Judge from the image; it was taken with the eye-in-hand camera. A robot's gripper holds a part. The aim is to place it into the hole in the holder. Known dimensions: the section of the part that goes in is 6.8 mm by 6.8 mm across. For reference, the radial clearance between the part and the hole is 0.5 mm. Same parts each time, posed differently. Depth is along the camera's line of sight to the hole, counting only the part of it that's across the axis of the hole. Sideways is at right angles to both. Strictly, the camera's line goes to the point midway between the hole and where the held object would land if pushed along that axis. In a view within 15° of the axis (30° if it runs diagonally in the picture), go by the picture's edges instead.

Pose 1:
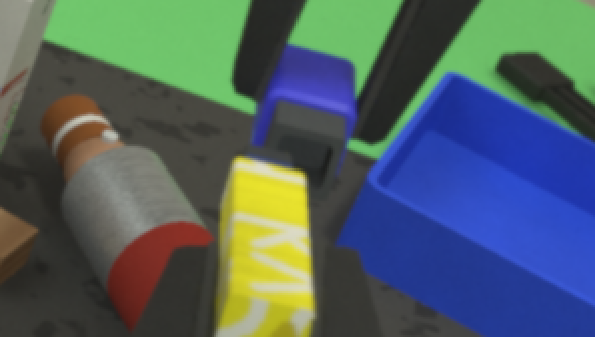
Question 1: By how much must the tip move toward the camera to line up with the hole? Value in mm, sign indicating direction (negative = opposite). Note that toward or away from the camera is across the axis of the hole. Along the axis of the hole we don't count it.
-3.8
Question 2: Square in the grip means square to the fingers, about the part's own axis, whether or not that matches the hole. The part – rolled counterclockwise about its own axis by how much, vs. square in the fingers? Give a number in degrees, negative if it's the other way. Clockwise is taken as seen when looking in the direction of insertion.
-16
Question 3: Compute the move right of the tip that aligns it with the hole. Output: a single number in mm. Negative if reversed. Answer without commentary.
5.2

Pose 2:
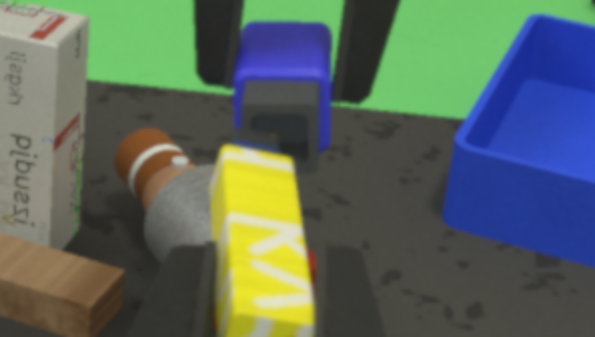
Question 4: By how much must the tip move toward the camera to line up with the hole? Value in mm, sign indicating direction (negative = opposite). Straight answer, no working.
2.0
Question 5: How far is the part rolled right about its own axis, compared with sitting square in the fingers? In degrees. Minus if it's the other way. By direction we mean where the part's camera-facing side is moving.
16
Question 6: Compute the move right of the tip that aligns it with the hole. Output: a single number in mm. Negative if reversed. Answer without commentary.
4.0

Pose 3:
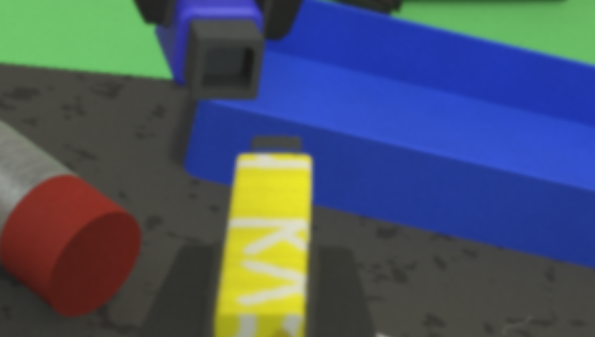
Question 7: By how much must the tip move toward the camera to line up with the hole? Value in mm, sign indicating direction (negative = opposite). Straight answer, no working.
-1.2
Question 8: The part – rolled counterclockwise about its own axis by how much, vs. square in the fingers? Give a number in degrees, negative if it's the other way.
0
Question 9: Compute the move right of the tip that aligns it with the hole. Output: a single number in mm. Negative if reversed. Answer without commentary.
-0.7

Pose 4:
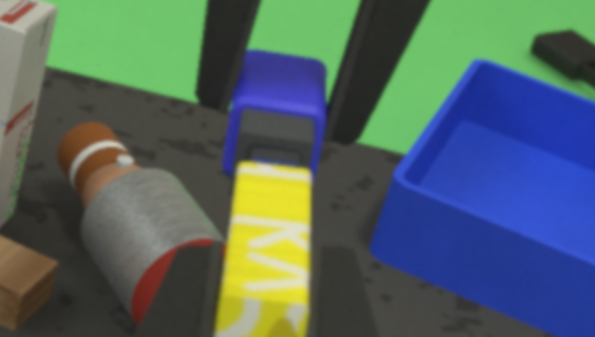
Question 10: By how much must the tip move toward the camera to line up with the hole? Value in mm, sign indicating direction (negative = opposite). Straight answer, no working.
-1.4
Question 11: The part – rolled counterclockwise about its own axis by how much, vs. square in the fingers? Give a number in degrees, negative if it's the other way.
-7
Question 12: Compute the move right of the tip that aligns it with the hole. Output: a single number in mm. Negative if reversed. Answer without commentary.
-0.3

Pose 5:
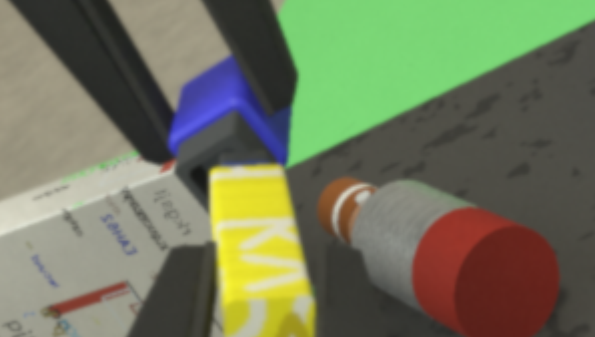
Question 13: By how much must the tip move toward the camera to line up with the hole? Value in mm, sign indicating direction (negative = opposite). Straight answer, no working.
-2.7
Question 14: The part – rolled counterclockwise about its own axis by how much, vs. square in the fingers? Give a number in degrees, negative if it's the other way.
0
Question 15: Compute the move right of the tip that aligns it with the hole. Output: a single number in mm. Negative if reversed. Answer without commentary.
-2.5

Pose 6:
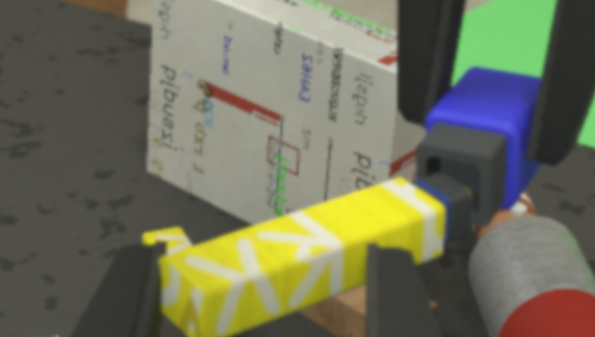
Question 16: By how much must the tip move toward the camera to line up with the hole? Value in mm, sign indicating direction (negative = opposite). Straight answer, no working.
-1.0
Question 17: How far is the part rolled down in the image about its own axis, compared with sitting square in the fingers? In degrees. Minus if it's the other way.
2
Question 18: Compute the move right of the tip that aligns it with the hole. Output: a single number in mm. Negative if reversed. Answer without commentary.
-1.6

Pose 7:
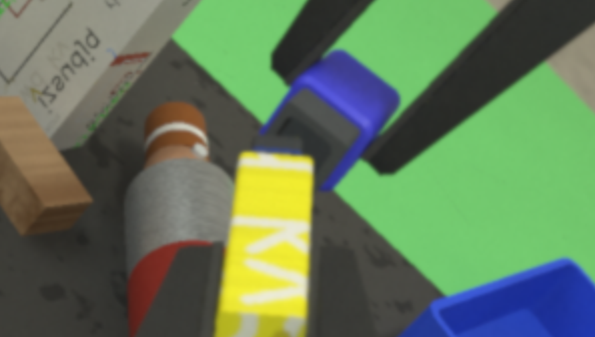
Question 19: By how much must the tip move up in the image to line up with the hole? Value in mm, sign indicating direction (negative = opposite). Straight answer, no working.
-0.1
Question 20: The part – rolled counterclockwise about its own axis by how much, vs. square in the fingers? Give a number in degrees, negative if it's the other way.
-4
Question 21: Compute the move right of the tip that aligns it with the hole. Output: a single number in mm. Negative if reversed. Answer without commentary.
2.0

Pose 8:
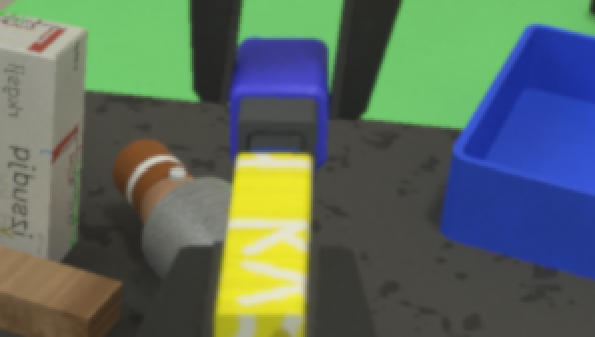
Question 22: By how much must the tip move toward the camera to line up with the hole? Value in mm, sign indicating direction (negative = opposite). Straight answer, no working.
0.0
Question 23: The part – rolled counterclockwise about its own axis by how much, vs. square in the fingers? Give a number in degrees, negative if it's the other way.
0
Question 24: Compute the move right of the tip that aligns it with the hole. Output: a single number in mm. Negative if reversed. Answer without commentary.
0.0
